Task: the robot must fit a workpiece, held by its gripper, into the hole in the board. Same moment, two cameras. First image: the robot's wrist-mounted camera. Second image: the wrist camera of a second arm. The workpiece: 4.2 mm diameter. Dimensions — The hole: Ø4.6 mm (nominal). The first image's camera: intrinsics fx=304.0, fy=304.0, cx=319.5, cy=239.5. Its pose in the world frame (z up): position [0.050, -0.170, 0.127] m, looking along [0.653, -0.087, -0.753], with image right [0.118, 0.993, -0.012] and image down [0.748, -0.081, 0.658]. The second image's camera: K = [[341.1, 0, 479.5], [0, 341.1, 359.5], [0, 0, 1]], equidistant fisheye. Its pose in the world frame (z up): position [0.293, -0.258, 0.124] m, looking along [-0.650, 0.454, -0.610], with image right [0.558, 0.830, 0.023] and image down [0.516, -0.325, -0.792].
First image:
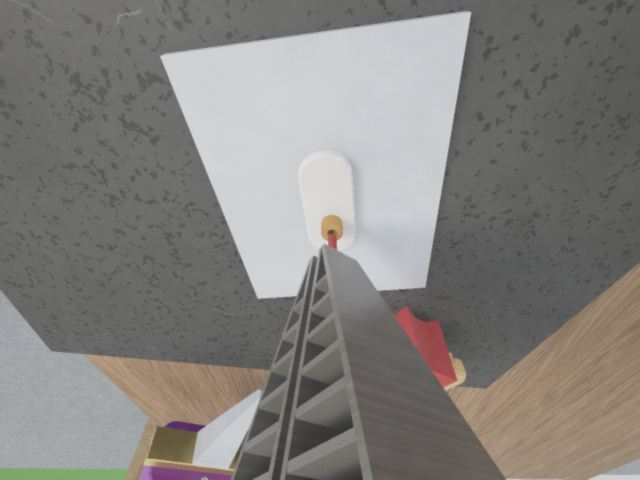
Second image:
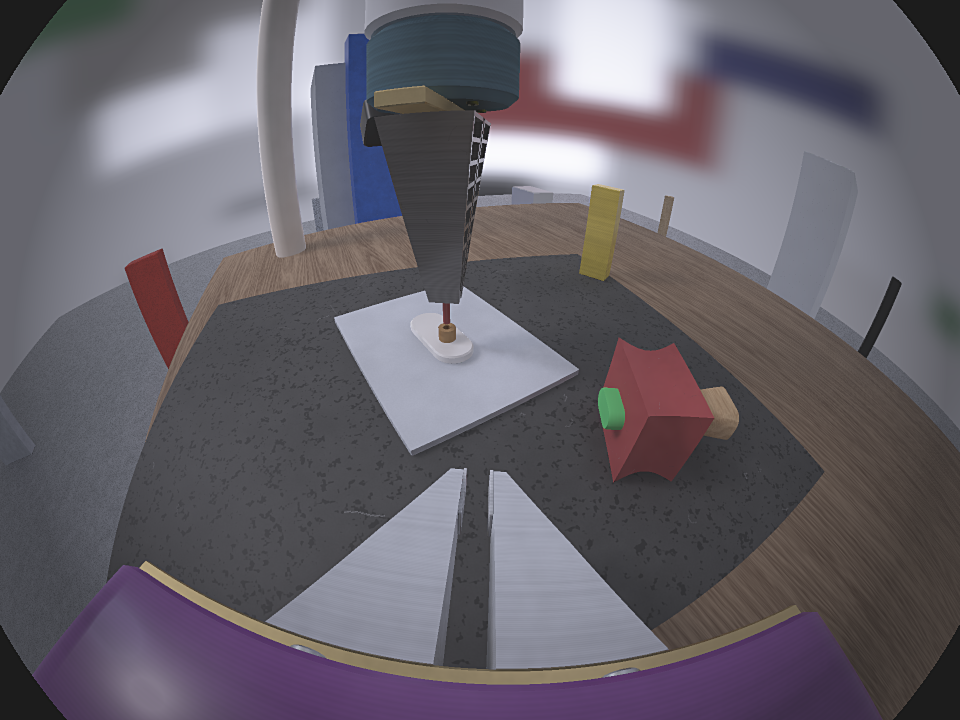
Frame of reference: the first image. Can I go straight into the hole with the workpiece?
Yes. It's lined up and straight, so push it straight in.
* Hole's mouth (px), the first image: (332, 233)
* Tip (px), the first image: (332, 237)
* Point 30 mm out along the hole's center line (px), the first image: (333, 282)
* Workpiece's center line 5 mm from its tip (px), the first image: (332, 244)
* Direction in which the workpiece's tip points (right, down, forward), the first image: [0.00, -0.63, 0.77]
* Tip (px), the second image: (446, 322)
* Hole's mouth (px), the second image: (447, 327)
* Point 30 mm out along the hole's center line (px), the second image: (445, 280)
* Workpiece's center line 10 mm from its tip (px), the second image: (446, 307)
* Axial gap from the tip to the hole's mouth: 3 mm
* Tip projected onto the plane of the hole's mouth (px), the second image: (446, 327)
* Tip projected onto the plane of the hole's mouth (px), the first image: (332, 233)
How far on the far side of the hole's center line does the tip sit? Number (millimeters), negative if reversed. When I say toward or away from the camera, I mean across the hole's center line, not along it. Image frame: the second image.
0
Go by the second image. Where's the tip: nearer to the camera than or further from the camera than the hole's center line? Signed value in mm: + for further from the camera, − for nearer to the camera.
0
